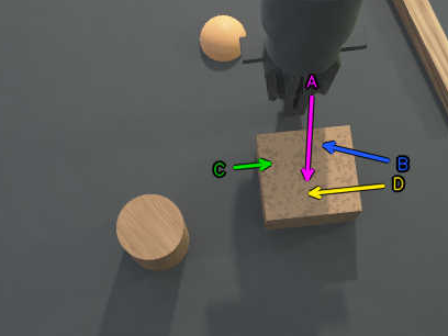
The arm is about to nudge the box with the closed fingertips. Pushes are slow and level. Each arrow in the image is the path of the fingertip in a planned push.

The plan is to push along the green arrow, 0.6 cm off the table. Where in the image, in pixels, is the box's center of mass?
(306, 178)

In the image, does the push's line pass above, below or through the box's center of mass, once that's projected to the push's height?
Above it

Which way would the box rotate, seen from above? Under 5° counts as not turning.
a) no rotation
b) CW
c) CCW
b
